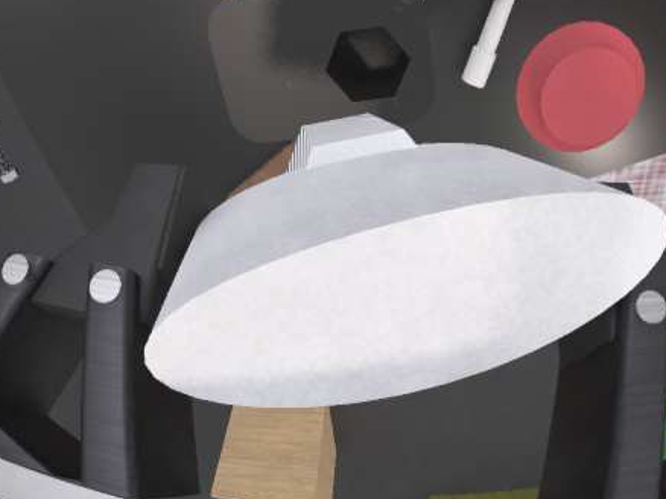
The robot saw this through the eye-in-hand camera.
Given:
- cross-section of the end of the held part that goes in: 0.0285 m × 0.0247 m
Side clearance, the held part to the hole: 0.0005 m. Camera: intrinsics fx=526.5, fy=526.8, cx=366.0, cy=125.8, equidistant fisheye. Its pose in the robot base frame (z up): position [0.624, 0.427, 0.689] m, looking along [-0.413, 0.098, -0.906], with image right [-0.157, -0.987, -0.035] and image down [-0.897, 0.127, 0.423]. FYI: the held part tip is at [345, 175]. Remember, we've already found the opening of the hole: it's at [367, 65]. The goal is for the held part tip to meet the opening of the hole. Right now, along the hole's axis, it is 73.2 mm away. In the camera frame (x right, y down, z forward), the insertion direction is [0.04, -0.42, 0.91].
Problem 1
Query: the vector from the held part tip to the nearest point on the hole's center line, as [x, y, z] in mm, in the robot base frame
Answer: [0.1, -2.6, 0.0]
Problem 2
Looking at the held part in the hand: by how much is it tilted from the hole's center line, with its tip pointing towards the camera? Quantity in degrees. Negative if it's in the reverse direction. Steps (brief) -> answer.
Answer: Tip at [345, 175]
50 mm back along its center line: [399, 252]
If it were straight, that would be at [320, 355]
The difference has a component of 91.1 px nearer to the camera
At about 5.34 px/mm, that's 91.1 / 5.34 = 17.1 mm
Its tail end leans asin(17.1 / 50) = 20° that way, so its tip points further from the camera
Answer: -20
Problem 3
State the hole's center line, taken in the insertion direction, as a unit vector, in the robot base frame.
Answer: [0.00, 0.00, -1.00]
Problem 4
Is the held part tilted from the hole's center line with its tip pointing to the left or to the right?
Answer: left
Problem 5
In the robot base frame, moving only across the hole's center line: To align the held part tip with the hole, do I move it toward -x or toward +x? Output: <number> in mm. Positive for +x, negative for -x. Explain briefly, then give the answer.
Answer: Move to the right ≈ 2.4 mm, along [-0.27, -0.96, 0.00]
Move further from the camera ≈ -0.8 mm, along [-0.96, 0.27, 0.00]
x: 2.4 × -0.27 + -0.8 × -0.96 = 0.1 mm
Answer: 0.1
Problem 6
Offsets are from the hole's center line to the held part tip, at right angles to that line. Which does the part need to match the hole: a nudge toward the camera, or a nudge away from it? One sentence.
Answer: It needs a nudge toward the camera.
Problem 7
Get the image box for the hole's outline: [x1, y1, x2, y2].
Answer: [327, 26, 408, 101]
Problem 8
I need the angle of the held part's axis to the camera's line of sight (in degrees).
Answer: 14 deg
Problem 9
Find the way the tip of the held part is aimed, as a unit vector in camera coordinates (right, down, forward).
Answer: [-0.17, -0.10, 0.98]
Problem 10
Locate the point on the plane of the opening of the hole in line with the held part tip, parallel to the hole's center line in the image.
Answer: [360, 66]
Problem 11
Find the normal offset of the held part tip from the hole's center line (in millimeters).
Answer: 2.6 mm
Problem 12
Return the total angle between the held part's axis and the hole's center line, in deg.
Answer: 22 deg
